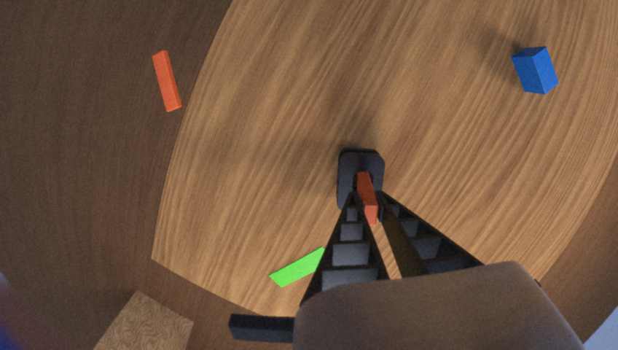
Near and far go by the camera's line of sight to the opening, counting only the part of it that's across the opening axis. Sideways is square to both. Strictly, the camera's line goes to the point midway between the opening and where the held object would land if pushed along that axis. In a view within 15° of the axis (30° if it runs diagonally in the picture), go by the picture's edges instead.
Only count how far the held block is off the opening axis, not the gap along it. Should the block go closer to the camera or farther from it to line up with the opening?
Farther

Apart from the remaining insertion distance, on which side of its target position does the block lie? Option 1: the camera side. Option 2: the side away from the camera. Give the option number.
1

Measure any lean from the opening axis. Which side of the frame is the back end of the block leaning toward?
Left

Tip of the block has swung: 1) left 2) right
2
